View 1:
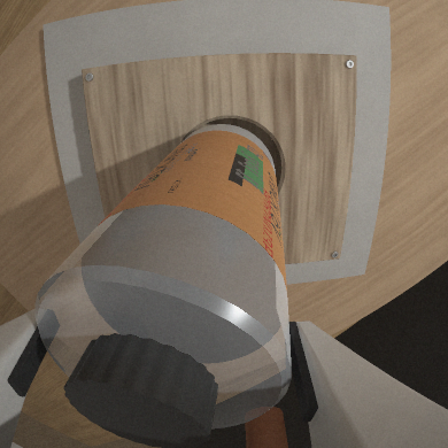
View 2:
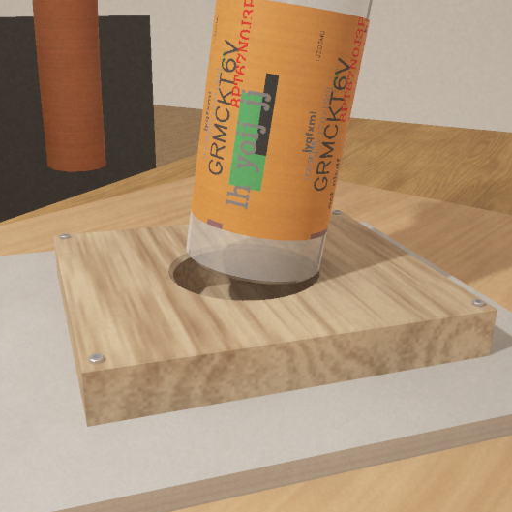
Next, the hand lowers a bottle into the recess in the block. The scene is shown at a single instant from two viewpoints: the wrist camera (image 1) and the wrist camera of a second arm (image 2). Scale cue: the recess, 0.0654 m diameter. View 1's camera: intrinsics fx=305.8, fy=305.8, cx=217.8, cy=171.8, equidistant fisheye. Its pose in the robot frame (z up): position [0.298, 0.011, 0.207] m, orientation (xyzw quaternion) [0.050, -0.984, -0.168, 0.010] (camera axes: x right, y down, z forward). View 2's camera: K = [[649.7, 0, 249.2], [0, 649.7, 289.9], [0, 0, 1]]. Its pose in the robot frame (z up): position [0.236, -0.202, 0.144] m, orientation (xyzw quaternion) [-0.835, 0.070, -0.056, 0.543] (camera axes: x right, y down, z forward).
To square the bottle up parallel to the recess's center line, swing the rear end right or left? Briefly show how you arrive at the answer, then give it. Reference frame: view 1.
Leading end at (223, 174)
50 mm back along its center line: (209, 212)
If it were straight, that would be at (225, 212)
The difference has a component of 15.5 px left
At about 2.25 px/mm, that's 15.5 / 2.25 = 6.9 mm
Its rear end leans asin(6.9 / 50) = 8° that way, so its leading end points right
Answer: right
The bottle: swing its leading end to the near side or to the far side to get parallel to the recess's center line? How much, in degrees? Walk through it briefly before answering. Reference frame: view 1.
Leading end at (223, 174)
50 mm back along its center line: (209, 212)
If it were straight, that would be at (225, 212)
The difference has a component of 1.3 px to the near side
At about 2.01 px/mm, that's 1.3 / 2.01 = 0.6 mm
Its rear end leans asin(0.6 / 50) = 1° that way, so its leading end points to the far side
Answer: near side, 1°
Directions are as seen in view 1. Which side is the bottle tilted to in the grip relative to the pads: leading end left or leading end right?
right
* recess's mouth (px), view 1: (229, 172)
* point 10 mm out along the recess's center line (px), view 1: (230, 177)
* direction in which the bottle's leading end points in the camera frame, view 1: [0.13, -0.33, 0.93]
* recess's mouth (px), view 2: (244, 269)
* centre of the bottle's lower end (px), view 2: (252, 260)
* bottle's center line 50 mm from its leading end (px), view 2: (270, 151)
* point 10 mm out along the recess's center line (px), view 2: (244, 248)
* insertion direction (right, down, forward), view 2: [-0.02, 0.91, 0.40]
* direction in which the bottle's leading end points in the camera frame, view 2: [-0.15, 0.92, 0.36]
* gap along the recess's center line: 4.1 mm
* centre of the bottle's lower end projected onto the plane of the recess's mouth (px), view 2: (252, 268)
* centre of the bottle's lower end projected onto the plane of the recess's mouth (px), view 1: (223, 172)
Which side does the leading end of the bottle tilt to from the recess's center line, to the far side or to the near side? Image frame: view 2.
near side
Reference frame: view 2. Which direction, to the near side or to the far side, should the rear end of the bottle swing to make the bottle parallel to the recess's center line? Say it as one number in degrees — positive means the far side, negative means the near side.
-2
